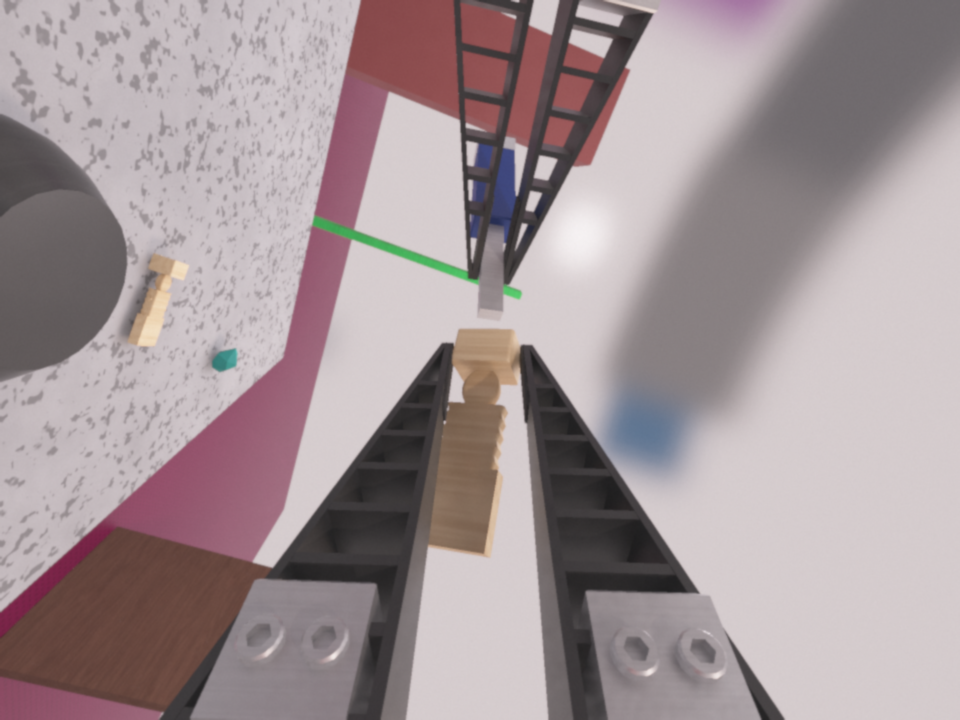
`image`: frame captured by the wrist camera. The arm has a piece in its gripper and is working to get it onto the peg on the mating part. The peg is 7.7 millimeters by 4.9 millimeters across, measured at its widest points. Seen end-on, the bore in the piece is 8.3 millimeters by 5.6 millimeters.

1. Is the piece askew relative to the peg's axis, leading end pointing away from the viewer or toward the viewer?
Toward
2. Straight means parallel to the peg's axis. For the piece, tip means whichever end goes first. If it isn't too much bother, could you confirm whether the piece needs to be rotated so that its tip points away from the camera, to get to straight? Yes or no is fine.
Yes
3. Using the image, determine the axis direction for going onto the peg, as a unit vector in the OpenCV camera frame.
[0.03, -0.84, 0.54]
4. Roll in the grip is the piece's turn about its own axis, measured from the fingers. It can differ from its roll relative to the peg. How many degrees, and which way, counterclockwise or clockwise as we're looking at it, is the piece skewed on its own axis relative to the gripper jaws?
15 degrees counterclockwise
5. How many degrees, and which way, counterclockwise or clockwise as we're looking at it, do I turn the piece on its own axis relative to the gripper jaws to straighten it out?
15 degrees clockwise
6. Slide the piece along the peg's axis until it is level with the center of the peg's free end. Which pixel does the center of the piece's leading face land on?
(491, 311)
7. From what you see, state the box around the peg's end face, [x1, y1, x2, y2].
[477, 308, 503, 321]
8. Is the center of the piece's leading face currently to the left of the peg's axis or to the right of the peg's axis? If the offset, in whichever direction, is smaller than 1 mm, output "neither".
neither
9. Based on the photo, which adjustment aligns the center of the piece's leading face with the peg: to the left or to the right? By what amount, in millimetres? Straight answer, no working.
Left, 0.5 mm
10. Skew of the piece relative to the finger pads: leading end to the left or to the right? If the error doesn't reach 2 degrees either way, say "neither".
Right
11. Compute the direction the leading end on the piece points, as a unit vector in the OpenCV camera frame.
[0.18, -0.86, 0.47]
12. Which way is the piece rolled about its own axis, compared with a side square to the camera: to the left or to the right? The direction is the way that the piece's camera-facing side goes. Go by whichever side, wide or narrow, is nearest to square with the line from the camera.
Left
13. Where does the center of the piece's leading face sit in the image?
(491, 341)
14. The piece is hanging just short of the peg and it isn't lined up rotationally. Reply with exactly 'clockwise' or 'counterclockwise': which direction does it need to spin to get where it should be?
clockwise
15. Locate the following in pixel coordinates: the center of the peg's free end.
(490, 314)
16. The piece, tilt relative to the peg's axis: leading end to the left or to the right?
Right
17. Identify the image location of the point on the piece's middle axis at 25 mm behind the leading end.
(476, 416)
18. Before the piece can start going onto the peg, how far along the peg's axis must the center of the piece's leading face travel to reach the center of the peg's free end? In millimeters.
11.9 mm
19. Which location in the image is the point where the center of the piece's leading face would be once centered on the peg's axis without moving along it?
(489, 345)
